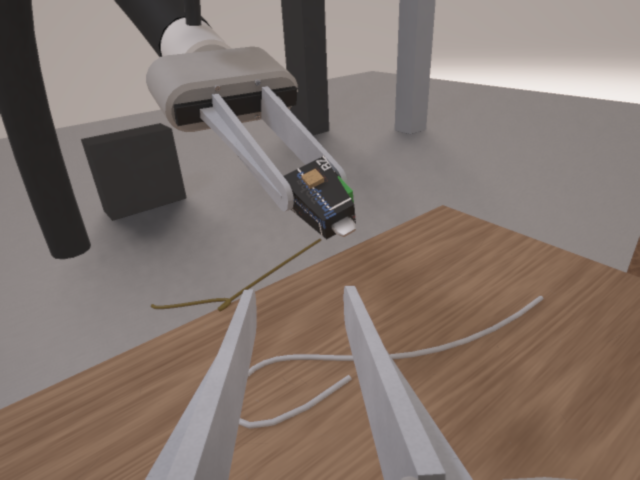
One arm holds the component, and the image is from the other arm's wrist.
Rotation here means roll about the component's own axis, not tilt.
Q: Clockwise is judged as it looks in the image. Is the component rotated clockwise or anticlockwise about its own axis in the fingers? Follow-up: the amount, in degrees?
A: Anticlockwise, 16°
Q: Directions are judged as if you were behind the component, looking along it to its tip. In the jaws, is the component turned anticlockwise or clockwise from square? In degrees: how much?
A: Clockwise, 16°
